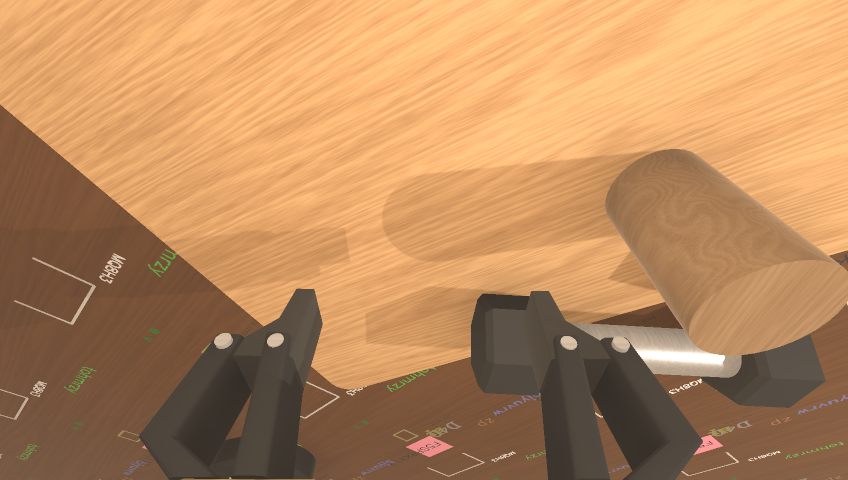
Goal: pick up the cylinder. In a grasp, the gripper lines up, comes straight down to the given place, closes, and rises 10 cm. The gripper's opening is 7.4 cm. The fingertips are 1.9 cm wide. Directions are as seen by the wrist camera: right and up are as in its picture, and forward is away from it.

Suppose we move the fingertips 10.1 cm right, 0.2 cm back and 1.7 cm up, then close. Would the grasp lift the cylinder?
Yes.
